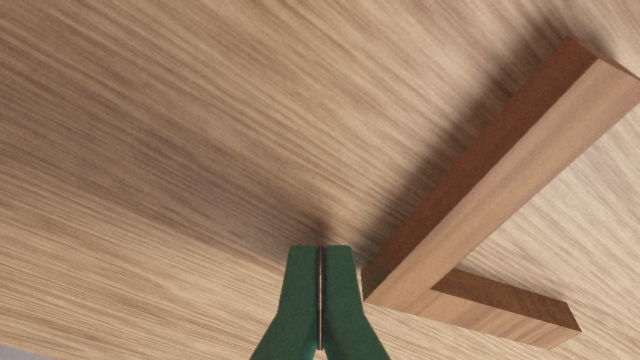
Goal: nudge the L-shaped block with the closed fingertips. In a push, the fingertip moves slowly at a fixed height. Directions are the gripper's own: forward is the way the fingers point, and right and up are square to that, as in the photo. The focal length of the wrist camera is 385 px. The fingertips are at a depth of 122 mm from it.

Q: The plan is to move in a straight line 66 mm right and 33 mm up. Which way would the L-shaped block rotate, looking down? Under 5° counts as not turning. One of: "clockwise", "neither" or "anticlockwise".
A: clockwise

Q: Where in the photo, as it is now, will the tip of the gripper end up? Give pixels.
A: [577, 192]
